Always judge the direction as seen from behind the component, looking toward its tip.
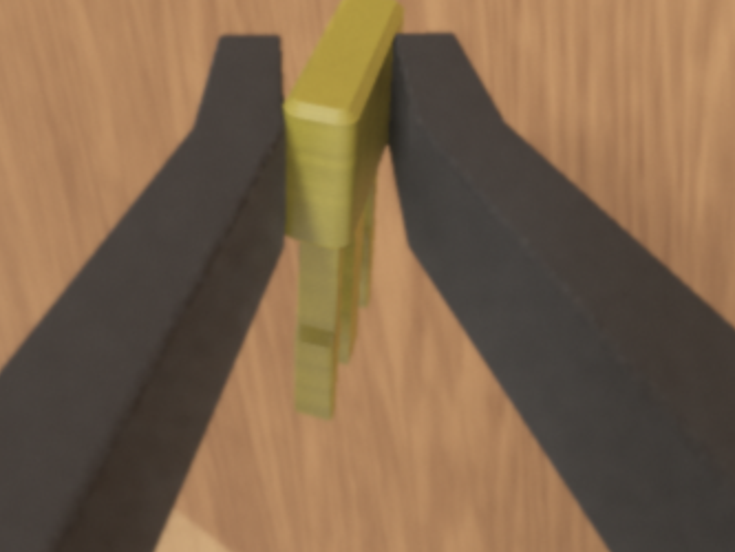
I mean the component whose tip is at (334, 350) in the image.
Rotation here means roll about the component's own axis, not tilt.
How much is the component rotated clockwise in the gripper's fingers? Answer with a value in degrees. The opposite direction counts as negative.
+19
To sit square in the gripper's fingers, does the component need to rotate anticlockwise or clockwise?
Anticlockwise
